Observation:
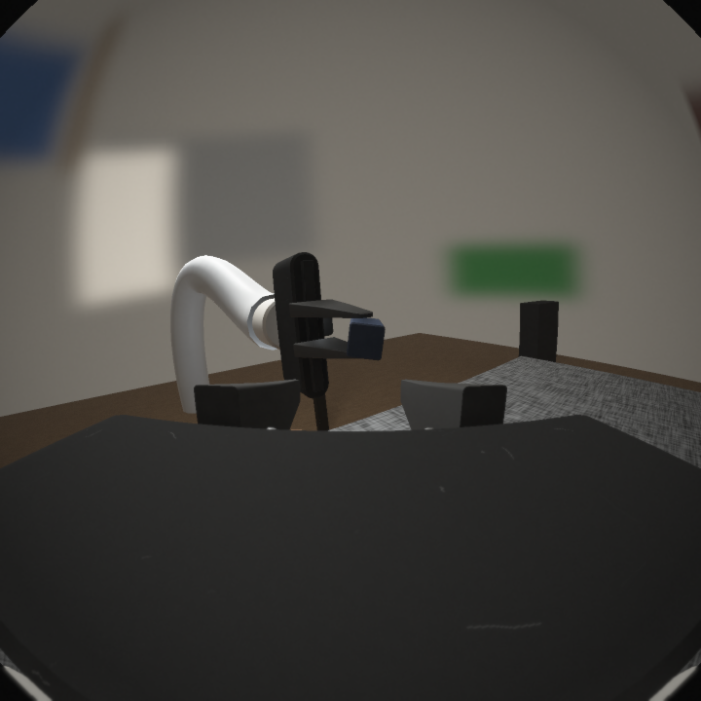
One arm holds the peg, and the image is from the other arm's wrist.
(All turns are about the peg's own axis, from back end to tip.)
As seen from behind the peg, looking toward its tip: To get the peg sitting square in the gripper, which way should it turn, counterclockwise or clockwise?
Clockwise

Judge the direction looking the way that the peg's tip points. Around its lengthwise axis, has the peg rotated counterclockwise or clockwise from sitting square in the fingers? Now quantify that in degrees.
Counterclockwise, 11°

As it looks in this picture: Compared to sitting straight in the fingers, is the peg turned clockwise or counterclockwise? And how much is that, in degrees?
Clockwise, 11°
